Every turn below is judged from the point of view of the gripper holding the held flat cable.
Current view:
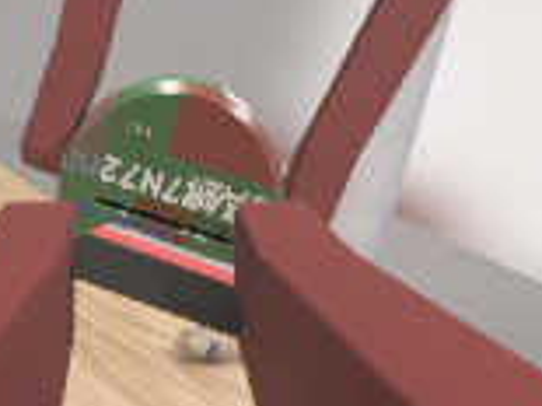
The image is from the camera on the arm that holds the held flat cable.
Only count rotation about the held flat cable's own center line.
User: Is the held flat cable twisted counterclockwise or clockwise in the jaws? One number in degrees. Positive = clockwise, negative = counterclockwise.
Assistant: 16
